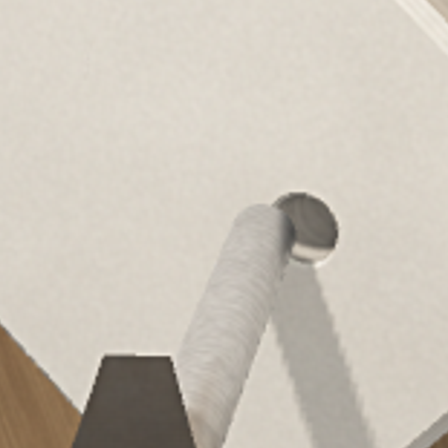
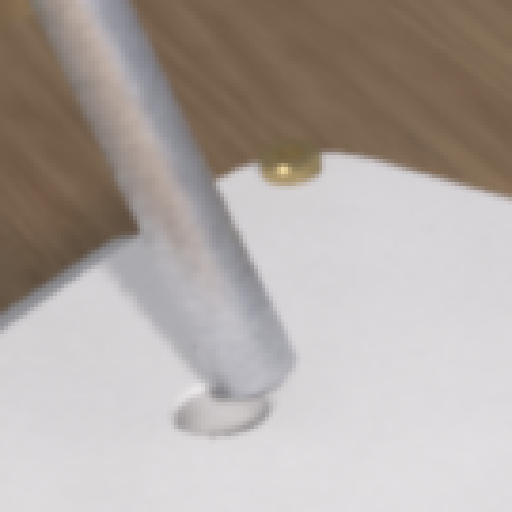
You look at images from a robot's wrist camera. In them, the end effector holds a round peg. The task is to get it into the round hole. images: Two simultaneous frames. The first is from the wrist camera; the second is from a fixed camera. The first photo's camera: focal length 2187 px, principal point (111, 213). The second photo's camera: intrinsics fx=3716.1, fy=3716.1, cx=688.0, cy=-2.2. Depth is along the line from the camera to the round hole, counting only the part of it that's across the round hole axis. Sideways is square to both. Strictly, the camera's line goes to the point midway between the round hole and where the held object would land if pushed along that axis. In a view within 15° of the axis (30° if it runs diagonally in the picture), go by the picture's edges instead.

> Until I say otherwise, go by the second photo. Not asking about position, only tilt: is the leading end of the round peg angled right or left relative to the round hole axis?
right
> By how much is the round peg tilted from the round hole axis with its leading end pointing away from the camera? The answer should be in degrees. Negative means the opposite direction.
-4
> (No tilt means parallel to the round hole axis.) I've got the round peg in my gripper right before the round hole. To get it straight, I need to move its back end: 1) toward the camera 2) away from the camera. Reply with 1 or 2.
1
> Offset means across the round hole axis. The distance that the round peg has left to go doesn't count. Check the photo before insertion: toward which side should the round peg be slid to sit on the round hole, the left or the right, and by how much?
The left, 2.8 mm
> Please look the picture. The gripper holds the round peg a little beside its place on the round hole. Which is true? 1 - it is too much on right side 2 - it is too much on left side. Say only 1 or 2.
1
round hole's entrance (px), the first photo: (302, 230)
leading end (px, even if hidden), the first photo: (264, 231)
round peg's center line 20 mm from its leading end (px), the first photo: (225, 330)
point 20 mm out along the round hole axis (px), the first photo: (200, 307)
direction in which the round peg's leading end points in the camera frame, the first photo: [0.22, -0.39, 0.90]
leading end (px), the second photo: (260, 379)
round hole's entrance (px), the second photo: (222, 407)
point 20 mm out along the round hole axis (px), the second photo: (187, 150)
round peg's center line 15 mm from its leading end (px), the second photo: (173, 196)
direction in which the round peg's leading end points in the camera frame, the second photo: [0.33, 0.85, 0.42]
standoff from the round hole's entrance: 1.9 mm
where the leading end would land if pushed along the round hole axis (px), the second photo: (263, 402)
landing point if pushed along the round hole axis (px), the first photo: (273, 225)
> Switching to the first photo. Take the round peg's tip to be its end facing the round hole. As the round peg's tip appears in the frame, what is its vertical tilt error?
Tip tilted up
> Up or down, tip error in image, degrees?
Up 13°
